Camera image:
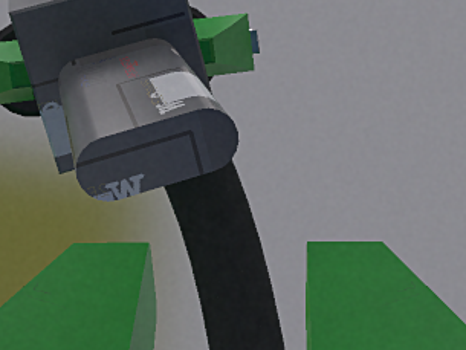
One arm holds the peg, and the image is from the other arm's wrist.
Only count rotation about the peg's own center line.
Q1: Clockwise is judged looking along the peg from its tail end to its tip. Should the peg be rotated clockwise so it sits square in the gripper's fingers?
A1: No
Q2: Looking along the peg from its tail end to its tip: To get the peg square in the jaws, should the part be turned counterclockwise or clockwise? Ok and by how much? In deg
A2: 9° counterclockwise
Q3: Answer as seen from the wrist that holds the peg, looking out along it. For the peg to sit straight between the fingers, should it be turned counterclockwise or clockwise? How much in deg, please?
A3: 9° counterclockwise
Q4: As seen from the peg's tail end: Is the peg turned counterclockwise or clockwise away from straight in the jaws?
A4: Clockwise
